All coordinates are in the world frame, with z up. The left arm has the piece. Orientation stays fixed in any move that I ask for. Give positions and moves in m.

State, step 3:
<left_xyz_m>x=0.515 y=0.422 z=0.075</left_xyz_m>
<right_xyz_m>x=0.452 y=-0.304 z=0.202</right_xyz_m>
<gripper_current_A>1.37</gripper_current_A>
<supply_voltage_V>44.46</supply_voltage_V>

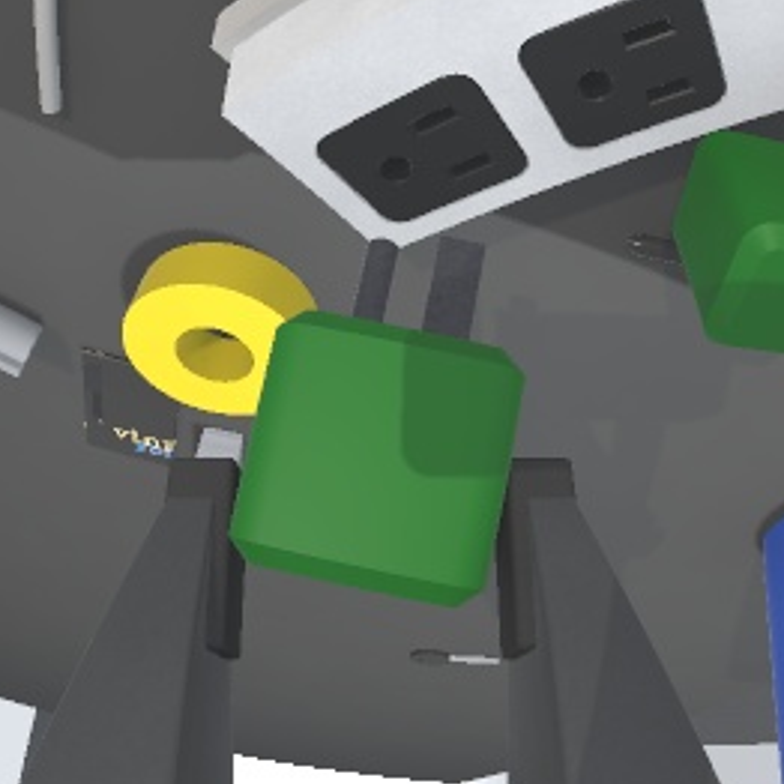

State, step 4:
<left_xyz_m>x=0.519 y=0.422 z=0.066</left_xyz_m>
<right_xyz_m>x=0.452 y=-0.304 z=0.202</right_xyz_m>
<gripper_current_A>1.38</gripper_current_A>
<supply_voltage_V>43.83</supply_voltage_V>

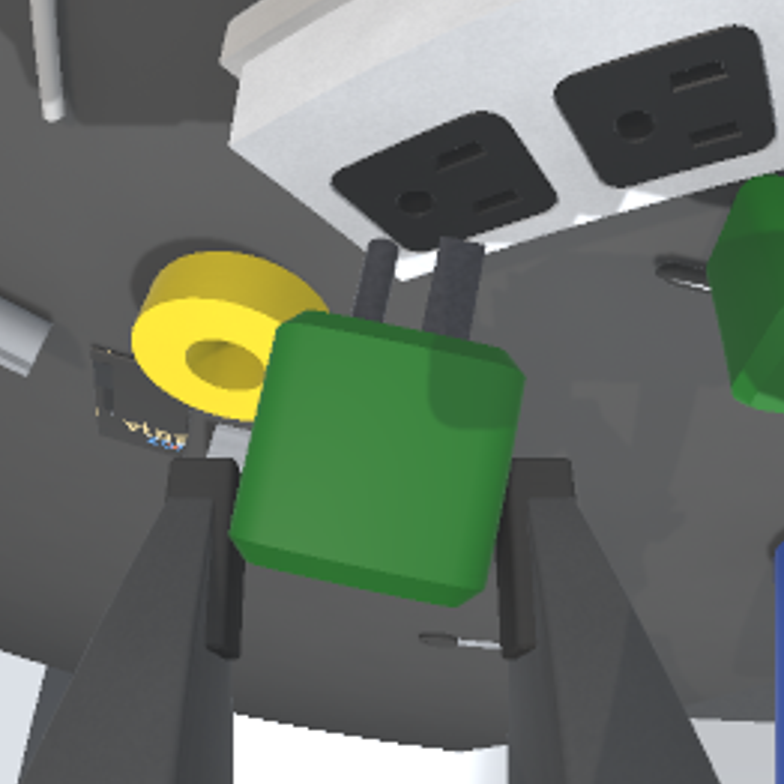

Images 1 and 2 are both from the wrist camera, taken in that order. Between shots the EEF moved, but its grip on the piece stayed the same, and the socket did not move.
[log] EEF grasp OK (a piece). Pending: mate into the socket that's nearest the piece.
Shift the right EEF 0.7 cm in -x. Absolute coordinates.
x=0.445 y=-0.304 z=0.202
